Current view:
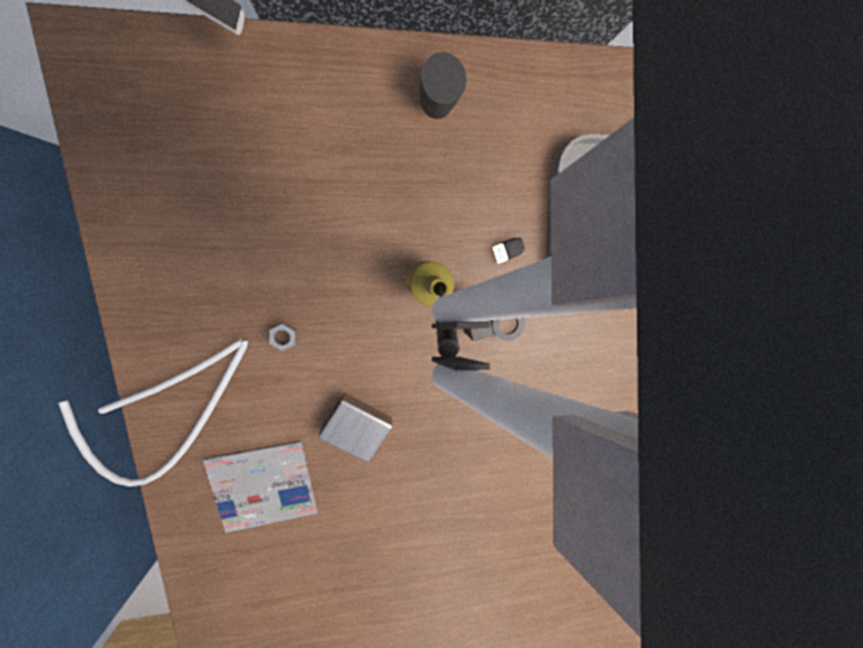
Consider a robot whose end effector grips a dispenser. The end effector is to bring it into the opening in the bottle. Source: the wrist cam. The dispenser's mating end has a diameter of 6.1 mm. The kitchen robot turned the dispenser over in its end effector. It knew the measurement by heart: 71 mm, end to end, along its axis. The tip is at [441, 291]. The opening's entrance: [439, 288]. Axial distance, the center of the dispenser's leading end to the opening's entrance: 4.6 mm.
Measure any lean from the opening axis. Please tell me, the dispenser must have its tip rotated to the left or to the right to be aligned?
To the left.
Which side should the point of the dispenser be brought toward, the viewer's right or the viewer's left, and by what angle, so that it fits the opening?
The viewer's left, 7°
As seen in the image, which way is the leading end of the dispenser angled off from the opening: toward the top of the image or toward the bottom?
top
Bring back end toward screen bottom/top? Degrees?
Toward screen top, 14°
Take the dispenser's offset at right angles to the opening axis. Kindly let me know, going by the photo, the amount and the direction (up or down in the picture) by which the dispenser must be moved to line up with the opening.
Up, 1.5 mm
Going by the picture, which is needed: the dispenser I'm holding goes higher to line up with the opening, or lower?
higher
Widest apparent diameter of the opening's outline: 15 px
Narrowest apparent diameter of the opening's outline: 14 px
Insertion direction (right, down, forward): [-0.15, -0.20, 0.97]
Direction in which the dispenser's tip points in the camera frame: [-0.02, -0.44, 0.90]
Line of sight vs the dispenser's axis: 20°
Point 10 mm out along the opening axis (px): [442, 290]
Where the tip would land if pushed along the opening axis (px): [439, 291]
